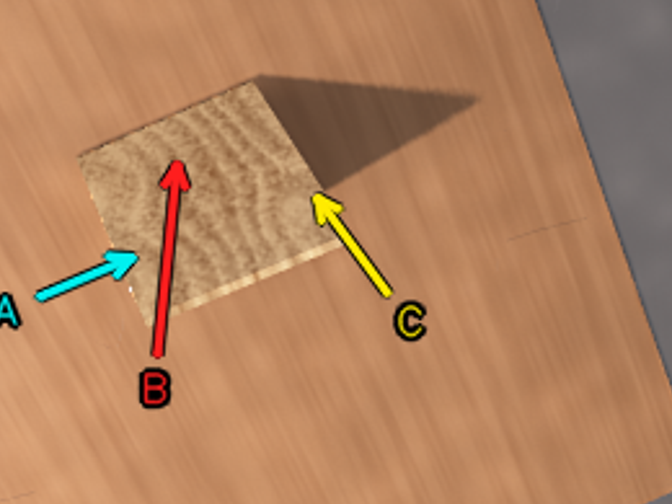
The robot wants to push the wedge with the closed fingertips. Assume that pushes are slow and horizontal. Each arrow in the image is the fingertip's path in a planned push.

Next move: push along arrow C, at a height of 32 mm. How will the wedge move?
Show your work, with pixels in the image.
The push goes from [387, 293] to [317, 198].
In the image, it goes mostly up.
The center of mass is at [204, 211]. Projected to the push's height, it's at [215, 220].
The push's line passes right of the center of mass.
Pushing up, right of the center of mass, turns it counterclockwise.
Answer: It slides, and turns counterclockwise by about 40° (seen from above).
